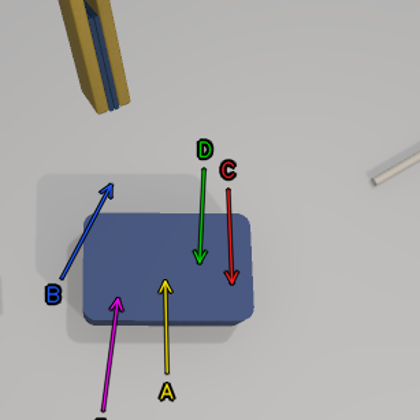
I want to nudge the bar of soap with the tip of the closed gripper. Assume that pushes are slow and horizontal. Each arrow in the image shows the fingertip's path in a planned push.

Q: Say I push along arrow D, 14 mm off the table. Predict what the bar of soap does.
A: It slides, and turns clockwise by about 25° (seen from above).
